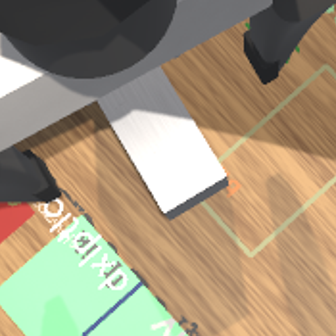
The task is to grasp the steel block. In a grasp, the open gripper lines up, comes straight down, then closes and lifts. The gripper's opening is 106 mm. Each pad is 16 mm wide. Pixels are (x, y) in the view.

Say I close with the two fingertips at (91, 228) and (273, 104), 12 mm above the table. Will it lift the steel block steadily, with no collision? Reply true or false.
true
